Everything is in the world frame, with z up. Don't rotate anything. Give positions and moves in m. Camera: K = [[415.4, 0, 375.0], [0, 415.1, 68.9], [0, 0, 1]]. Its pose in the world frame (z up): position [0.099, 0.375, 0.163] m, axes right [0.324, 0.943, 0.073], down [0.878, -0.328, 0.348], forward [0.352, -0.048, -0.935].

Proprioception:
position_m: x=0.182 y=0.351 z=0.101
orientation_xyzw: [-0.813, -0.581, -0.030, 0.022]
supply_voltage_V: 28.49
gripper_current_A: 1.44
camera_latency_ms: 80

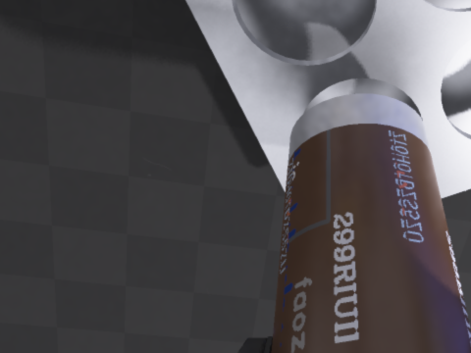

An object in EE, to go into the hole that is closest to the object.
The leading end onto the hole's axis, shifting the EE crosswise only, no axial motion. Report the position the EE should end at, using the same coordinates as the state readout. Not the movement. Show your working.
Now at x=0.182 y=0.351 z=0.101
Move by x=0.009 y=-0.001 z=0.000
x: 0.182 + 0.009 = 0.191
y: 0.351 - 0.001 = 0.350
z: 0.101 + 0.000 = 0.101
Answer: x=0.191 y=0.350 z=0.101
